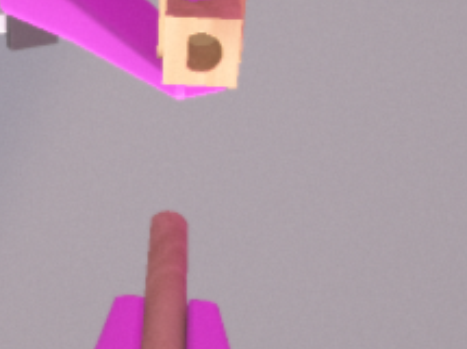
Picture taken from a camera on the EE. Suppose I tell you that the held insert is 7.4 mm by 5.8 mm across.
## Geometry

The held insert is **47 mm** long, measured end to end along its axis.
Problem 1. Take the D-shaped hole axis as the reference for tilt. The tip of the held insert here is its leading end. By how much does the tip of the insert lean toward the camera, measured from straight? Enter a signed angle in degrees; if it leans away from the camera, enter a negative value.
-4°
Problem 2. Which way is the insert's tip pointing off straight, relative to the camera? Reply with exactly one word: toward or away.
away
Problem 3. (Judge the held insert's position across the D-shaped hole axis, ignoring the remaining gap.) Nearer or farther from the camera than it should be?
farther
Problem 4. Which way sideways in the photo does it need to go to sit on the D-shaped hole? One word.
right
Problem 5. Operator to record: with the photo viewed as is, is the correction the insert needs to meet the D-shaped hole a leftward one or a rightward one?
Rightward
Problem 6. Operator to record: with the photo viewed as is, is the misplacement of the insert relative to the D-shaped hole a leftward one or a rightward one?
Leftward
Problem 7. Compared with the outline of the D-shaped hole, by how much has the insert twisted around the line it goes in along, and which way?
Anticlockwise, 28°.
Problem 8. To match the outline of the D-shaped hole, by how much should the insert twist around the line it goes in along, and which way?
Clockwise, 28°.
